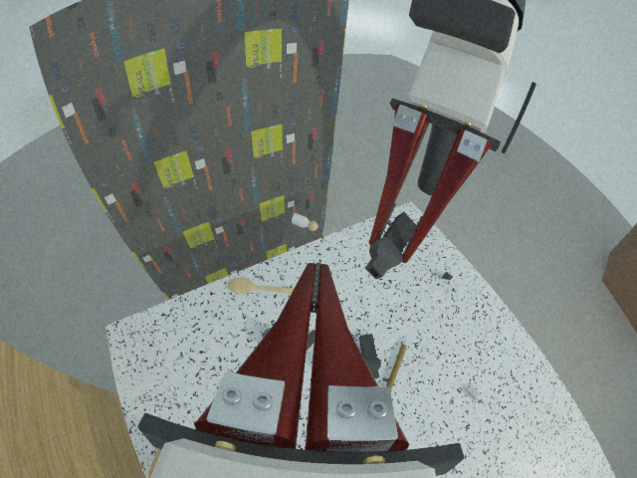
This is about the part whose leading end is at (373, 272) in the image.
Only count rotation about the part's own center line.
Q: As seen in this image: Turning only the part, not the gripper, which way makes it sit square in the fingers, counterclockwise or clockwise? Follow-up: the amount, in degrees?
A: 28.0° counterclockwise

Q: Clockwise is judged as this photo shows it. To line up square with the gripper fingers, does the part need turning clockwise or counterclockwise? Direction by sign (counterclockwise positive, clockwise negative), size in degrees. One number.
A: 28.0
